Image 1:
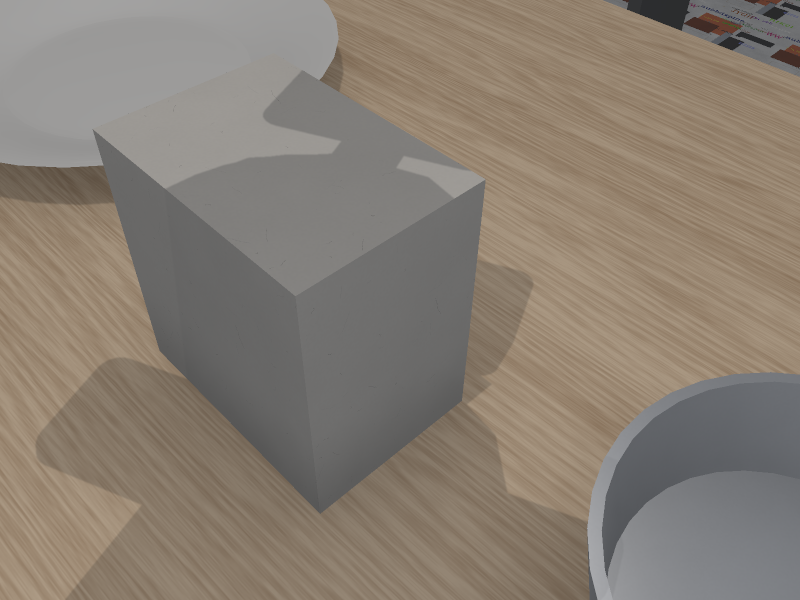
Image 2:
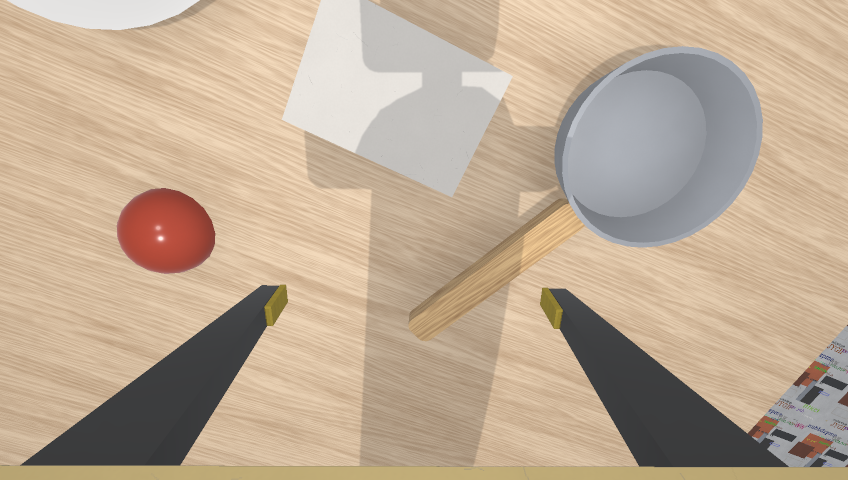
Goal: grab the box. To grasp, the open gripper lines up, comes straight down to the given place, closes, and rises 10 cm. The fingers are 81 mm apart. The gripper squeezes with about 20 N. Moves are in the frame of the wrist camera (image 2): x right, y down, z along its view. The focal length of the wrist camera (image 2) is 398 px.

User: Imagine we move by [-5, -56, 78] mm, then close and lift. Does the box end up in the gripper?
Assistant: No
